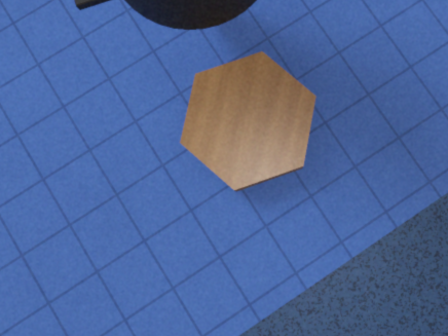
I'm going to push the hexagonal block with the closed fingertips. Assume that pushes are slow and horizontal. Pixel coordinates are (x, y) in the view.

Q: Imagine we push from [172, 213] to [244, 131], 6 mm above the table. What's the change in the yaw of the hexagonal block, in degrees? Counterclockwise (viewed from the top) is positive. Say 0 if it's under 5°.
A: 0
